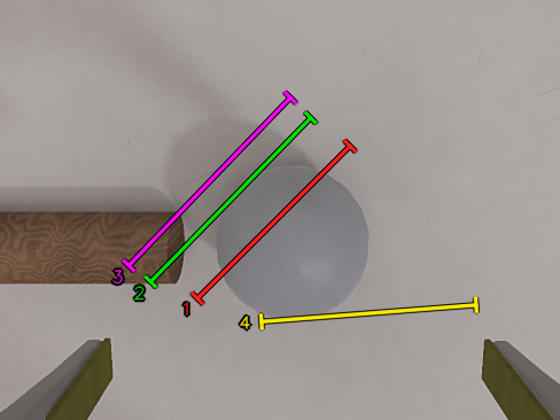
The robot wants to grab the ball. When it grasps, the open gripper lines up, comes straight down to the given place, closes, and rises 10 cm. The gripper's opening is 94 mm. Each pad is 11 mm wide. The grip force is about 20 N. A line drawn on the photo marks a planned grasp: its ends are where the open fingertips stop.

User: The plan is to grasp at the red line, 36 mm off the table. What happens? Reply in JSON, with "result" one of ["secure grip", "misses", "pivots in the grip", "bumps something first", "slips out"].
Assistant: {"result": "secure grip"}
